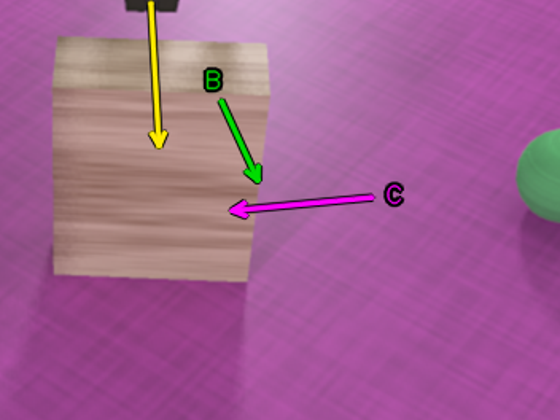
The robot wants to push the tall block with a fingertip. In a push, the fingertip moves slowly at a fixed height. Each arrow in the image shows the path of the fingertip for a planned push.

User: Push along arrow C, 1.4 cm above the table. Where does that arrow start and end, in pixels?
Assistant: From (371, 197) to (232, 210)

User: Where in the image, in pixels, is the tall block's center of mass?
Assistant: (155, 163)

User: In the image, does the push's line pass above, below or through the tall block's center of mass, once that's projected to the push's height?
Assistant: Through it

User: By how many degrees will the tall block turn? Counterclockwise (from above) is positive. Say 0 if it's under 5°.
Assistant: 0
